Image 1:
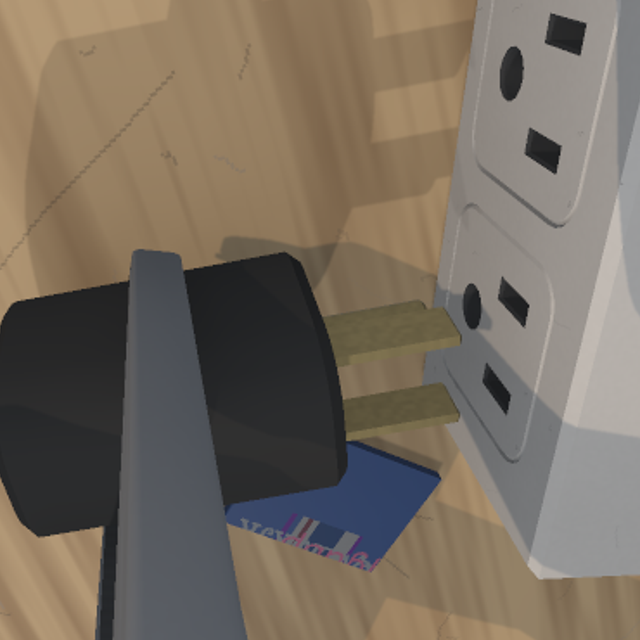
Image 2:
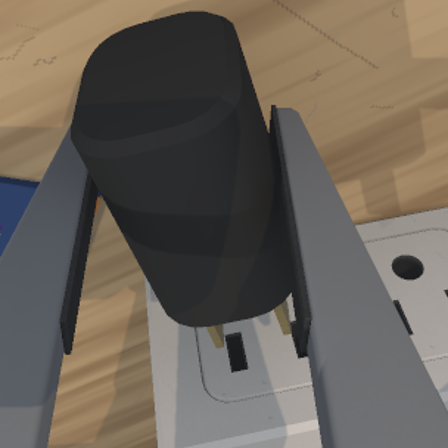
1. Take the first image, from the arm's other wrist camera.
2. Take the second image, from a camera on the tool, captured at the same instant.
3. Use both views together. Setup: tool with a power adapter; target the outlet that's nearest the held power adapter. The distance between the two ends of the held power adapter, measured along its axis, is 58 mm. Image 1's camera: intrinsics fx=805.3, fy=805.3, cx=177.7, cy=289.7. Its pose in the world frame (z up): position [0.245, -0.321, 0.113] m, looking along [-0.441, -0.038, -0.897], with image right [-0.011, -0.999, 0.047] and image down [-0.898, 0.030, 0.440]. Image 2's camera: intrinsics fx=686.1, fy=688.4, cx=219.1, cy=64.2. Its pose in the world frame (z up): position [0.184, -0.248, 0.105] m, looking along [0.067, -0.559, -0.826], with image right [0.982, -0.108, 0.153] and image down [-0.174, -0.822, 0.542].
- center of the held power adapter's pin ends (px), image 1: (439, 340)
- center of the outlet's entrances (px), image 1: (488, 326)
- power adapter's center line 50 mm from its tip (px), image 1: (73, 406)
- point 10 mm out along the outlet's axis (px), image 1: (414, 329)
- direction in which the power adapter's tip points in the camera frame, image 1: [0.98, -0.18, -0.04]
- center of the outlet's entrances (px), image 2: (263, 322)
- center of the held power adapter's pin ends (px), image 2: (251, 303)
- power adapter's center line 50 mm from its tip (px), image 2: (170, 109)
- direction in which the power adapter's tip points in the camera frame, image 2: [0.27, 0.78, 0.56]
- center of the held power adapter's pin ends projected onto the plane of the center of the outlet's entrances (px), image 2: (253, 323)
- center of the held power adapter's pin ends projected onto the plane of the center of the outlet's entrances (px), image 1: (485, 339)
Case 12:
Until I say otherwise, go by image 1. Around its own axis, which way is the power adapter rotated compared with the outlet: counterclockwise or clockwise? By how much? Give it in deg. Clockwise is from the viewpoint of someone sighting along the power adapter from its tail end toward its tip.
clockwise, 7.0 degrees
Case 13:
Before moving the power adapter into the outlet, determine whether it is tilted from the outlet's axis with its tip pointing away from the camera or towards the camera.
towards
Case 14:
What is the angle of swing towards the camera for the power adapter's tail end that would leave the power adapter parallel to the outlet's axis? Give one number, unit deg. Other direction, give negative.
4.9
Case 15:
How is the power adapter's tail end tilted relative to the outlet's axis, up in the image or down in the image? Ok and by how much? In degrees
down, 8.4 degrees
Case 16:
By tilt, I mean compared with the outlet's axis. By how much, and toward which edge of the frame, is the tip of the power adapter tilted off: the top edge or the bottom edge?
8.4° toward the top edge
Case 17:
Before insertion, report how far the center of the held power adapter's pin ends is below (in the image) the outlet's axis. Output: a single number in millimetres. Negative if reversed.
1.6
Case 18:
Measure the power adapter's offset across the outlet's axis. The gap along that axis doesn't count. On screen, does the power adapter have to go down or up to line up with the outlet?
Up
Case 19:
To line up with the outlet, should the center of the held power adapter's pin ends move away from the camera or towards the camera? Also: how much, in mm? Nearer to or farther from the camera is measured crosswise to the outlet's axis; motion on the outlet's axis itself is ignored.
towards, 1.1 mm
